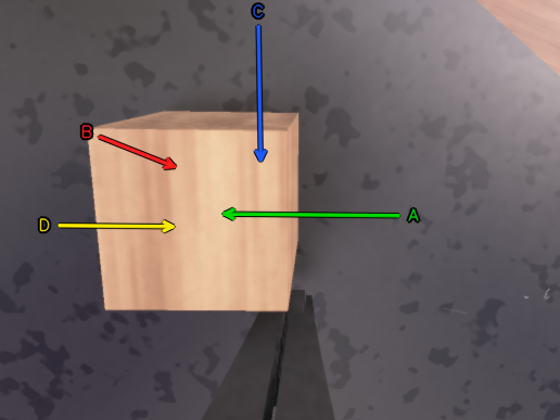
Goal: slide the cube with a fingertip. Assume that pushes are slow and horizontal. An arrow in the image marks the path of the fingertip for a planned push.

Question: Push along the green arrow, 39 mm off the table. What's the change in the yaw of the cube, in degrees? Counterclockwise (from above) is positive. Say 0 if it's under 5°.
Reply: 0
